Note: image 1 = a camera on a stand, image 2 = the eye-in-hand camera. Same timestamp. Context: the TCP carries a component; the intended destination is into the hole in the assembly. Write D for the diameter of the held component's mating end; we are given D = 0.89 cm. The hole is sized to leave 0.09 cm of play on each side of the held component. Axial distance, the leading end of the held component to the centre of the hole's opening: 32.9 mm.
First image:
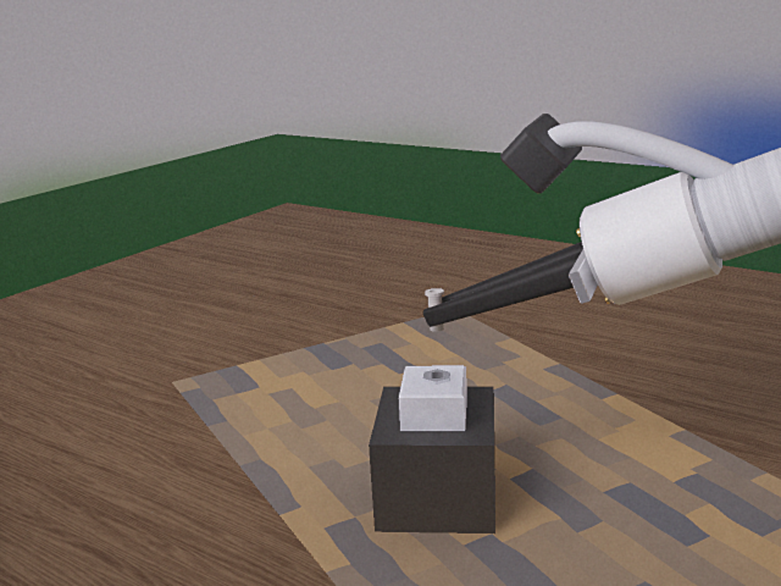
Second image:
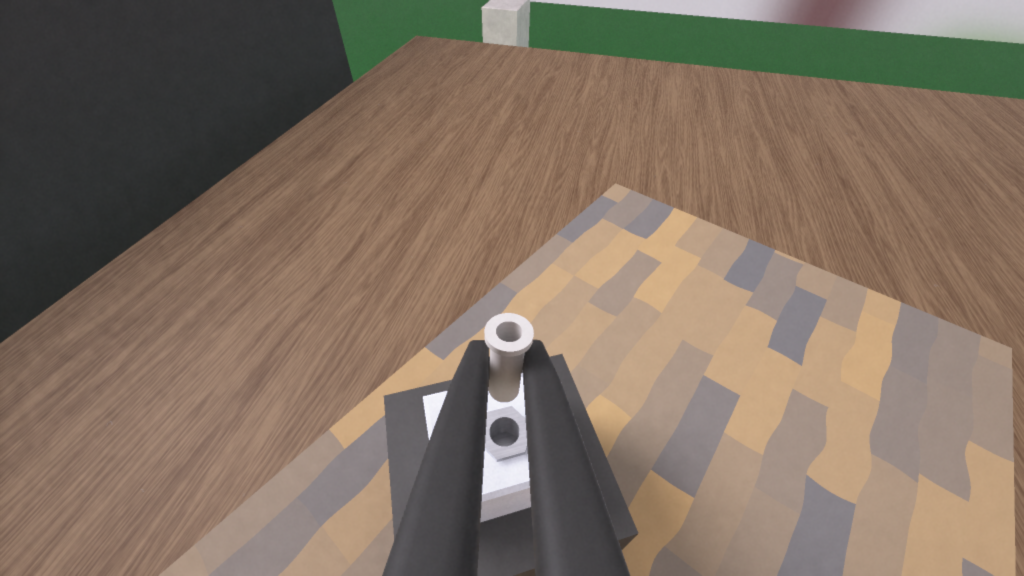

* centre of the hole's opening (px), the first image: [436, 375]
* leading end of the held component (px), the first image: [437, 329]
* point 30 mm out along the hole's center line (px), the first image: [434, 333]
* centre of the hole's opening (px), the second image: [504, 431]
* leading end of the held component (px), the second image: [504, 388]
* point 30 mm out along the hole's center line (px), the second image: [504, 388]
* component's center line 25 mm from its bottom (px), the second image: [509, 333]
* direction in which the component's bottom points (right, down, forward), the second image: [-0.07, 0.71, 0.70]
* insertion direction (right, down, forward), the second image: [-0.01, 0.68, 0.74]
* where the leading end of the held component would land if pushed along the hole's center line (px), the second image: [504, 436]
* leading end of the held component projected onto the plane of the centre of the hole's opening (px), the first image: [438, 375]
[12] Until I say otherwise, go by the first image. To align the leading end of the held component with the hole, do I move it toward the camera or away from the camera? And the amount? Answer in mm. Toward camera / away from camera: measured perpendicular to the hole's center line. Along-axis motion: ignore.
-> away, 0.6 mm
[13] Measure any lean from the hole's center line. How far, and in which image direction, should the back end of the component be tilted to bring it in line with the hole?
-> 1.6° to the right
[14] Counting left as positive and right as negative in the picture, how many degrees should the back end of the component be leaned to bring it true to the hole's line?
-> -1.6°
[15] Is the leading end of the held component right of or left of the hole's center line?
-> right
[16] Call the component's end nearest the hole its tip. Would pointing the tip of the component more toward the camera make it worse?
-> Yes
